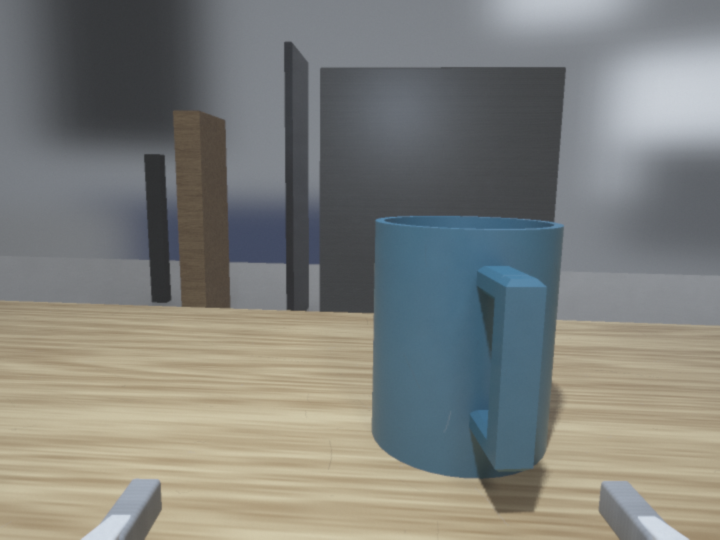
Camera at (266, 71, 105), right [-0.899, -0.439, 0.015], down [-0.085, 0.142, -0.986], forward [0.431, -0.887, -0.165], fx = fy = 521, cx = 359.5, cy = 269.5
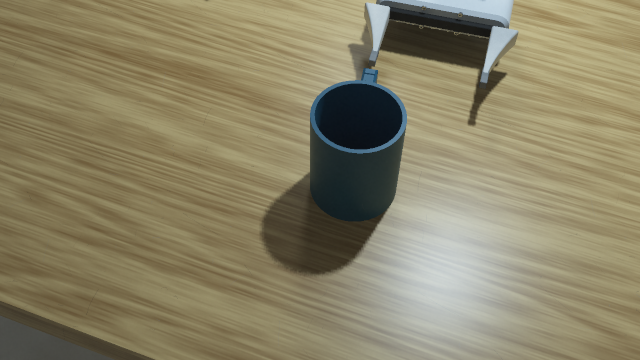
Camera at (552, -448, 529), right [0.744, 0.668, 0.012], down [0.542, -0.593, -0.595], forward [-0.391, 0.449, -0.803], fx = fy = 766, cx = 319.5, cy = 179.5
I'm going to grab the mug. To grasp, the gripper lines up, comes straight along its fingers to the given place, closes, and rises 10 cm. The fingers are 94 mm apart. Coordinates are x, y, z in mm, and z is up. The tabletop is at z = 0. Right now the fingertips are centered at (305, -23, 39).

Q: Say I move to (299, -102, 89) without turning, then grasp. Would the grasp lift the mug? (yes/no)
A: no
